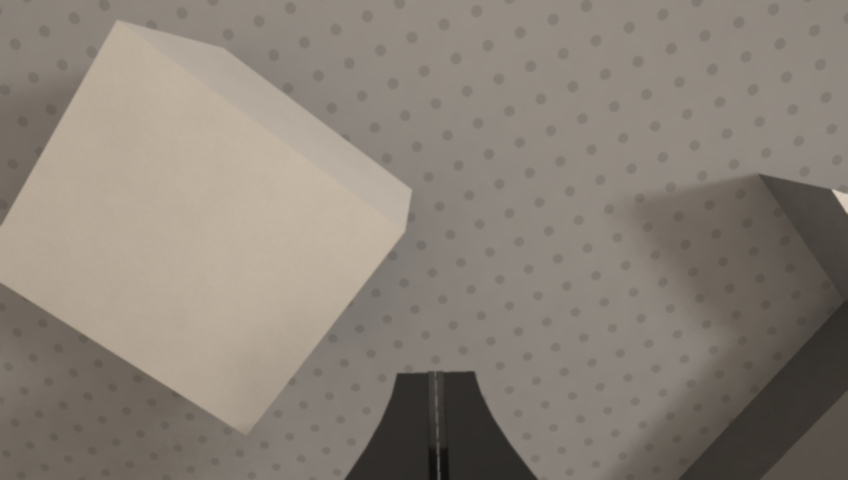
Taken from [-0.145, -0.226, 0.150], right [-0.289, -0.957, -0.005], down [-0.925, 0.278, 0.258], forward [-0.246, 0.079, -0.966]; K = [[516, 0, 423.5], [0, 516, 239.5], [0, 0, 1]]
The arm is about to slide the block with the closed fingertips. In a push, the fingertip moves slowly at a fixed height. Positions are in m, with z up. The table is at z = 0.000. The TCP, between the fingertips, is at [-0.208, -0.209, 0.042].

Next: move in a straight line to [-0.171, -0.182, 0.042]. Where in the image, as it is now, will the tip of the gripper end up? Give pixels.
[271, 280]

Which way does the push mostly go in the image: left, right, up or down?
left

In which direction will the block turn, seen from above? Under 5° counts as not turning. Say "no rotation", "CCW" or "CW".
no rotation
